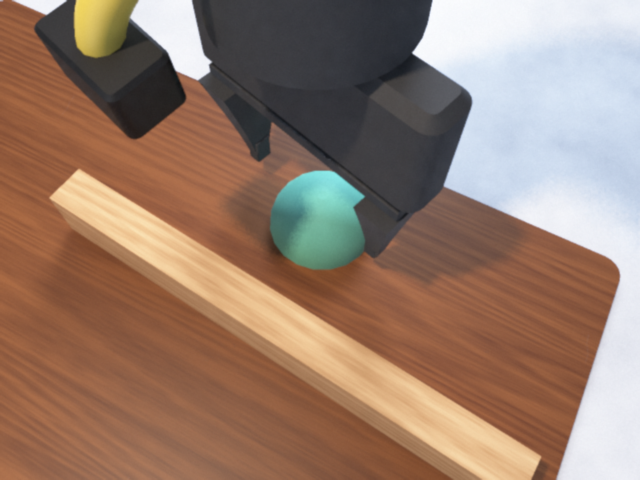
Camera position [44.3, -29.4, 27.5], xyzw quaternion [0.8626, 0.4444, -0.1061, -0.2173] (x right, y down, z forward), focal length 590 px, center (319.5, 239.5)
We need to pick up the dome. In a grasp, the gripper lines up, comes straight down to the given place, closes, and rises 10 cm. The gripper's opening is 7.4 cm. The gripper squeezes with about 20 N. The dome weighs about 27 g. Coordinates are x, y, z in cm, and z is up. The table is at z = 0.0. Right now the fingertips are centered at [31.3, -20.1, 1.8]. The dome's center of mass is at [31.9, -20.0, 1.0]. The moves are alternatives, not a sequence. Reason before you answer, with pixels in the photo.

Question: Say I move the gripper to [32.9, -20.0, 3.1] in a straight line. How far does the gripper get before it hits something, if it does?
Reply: Path of the gripper's tip: [315, 199] to [335, 207]
Height above the table: 1.8 cm to 3.1 cm
Nothing is in the way.
Answer: All the way

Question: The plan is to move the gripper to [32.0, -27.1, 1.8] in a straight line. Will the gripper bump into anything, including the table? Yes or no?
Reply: Path of the gripper's tip: [315, 199] to [202, 282]
Height above the table: 1.8 cm to 1.8 cm
After 4.4 cm, a finger hits the wooden bar at [305, 310].
Answer: Yes

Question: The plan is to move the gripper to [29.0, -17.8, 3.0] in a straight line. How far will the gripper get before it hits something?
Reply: Path of the gripper's tip: [315, 199] to [325, 132]
Height above the table: 1.8 cm to 3.0 cm
Nothing is in the way.
Answer: All the way

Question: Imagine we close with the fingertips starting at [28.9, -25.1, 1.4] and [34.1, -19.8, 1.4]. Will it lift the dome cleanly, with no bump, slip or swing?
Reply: Open fingertips: [207, 217] and [351, 238]
Their height above the table: 1.4 cm
Way in: a finger hits the dome at [353, 228].
Answer: No

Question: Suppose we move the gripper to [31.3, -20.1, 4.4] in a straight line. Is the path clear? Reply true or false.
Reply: Path of the gripper's tip: [315, 199] to [315, 170]
Height above the table: 1.8 cm to 4.4 cm
Nothing is in the way.
Answer: true

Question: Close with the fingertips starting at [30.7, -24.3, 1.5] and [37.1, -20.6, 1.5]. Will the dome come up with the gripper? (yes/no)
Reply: Open fingertips: [239, 234] and [376, 291]
Their height above the table: 1.5 cm
Way in: clear.
Between the pads: nothing. They close 0.5 cm to the side of it.
Answer: no

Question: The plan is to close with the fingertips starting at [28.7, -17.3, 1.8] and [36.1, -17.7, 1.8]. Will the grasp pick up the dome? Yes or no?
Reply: Open fingertips: [329, 140] and [411, 242]
Their height above the table: 1.8 cm
Way in: clear.
Between the pads: nothing. They close 0.1 cm to the side of it.
Answer: No
